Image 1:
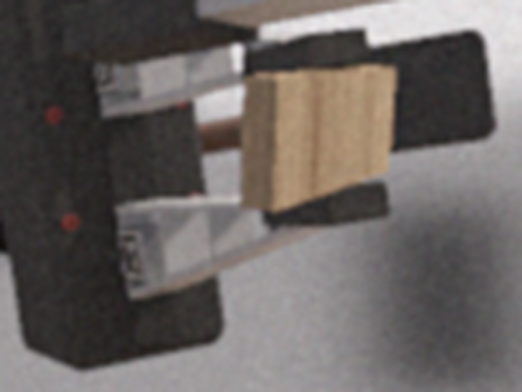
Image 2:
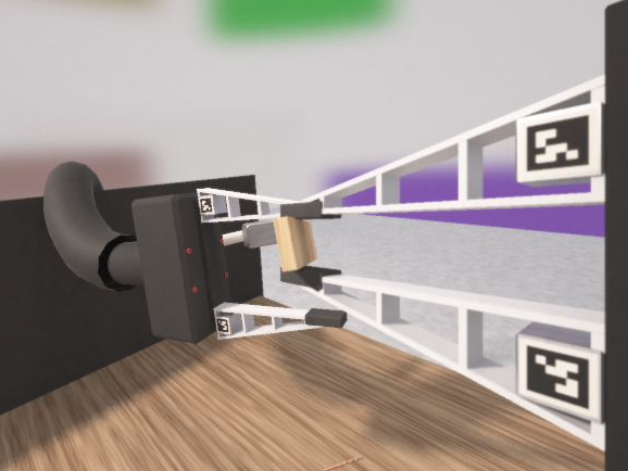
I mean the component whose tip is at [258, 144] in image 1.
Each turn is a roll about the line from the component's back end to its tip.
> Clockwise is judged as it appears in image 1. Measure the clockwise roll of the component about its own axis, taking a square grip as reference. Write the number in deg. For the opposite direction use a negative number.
+11

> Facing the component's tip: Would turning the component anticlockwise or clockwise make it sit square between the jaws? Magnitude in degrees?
11 deg anticlockwise

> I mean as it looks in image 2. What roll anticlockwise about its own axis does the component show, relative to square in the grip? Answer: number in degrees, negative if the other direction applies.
+11

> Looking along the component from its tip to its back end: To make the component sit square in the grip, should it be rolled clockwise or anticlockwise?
Anticlockwise
